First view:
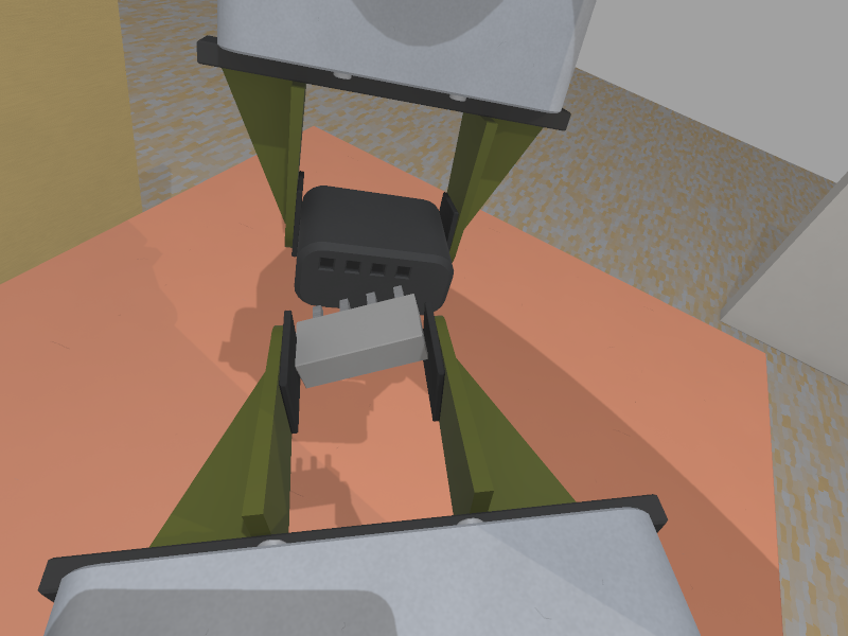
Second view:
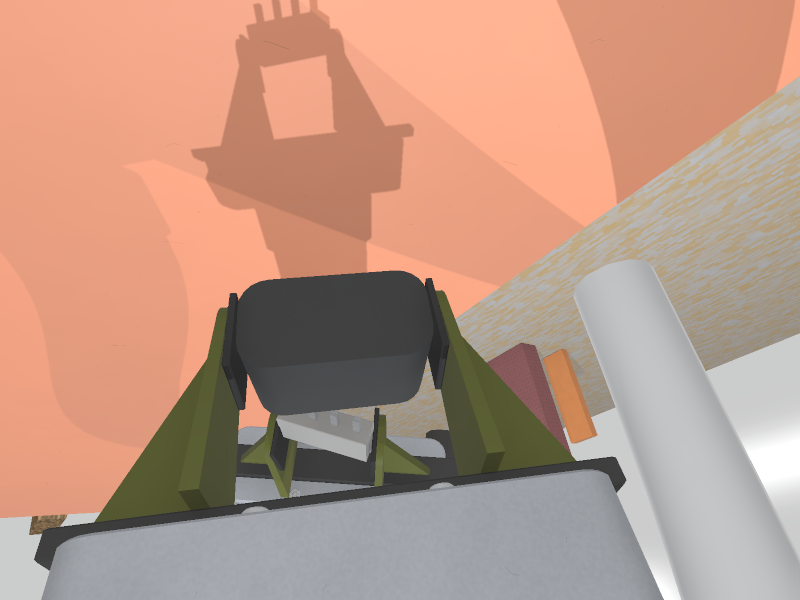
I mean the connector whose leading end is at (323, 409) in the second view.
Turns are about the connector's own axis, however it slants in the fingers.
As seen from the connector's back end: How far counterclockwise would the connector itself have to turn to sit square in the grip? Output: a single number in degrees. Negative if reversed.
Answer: -13
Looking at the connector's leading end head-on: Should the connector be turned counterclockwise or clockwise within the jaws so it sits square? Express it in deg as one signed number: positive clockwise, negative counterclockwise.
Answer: -13
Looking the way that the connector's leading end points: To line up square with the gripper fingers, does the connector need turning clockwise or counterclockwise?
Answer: Clockwise
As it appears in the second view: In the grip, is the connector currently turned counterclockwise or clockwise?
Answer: Clockwise
